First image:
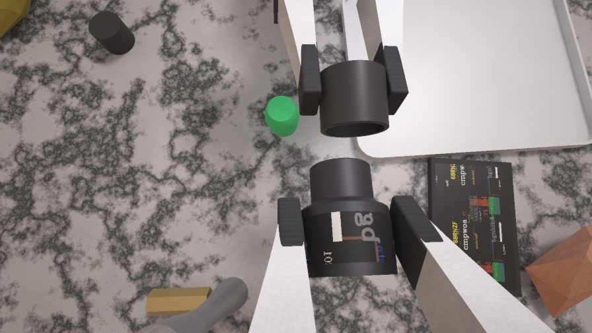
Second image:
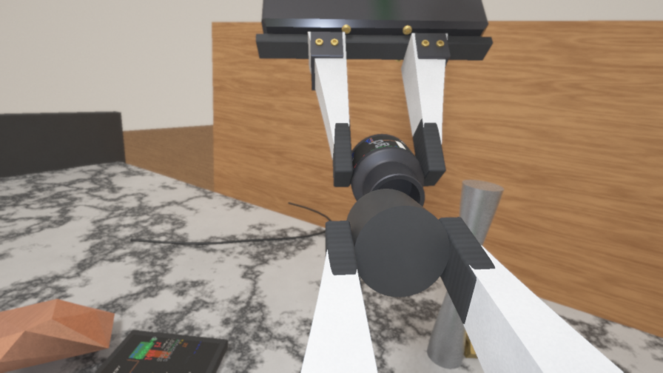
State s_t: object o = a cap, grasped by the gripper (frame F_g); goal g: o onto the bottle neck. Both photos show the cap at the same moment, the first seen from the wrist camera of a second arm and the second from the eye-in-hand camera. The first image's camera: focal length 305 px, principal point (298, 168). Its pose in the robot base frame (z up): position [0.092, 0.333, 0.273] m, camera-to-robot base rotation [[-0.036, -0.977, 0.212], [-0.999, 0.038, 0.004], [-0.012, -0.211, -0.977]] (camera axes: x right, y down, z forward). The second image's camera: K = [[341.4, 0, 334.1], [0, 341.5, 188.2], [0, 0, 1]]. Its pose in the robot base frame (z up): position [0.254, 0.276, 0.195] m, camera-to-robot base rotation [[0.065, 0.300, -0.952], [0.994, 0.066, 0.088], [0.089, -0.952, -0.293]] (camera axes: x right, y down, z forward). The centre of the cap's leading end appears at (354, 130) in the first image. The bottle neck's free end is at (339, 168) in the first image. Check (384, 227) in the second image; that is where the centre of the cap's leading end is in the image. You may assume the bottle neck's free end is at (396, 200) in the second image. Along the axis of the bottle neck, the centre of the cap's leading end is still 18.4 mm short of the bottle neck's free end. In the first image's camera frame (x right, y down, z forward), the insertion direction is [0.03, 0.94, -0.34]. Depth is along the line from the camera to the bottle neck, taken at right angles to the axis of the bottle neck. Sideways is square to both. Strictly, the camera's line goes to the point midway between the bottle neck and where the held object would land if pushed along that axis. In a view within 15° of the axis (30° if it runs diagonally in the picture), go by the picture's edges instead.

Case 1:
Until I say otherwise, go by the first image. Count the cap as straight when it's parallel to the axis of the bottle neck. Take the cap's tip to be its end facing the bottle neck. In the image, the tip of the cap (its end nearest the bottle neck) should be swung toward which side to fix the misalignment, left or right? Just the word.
right
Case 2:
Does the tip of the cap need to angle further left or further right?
Further right
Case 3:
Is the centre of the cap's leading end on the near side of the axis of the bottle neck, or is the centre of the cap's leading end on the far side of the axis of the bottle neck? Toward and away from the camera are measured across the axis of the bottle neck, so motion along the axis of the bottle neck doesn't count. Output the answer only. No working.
far side
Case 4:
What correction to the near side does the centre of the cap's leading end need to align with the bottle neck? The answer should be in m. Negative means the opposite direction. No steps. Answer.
0.0037
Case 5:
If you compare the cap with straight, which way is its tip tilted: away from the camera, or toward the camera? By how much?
Away from the camera, 13 degrees
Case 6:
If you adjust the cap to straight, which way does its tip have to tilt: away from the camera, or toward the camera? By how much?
Toward the camera, 13 degrees
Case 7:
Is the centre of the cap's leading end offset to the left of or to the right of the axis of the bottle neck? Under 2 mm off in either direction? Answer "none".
right
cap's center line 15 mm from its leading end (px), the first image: (352, 97)
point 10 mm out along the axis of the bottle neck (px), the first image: (337, 146)
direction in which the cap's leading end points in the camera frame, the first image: [0.04, 0.99, -0.11]
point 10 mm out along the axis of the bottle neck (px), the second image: (401, 212)
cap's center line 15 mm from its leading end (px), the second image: (393, 240)
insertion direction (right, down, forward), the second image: [-0.05, -0.42, 0.90]
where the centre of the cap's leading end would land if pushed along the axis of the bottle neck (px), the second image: (376, 204)
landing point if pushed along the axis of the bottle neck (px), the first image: (358, 169)
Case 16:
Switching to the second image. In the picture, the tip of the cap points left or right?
left
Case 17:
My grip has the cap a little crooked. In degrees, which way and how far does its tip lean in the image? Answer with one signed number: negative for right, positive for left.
6°
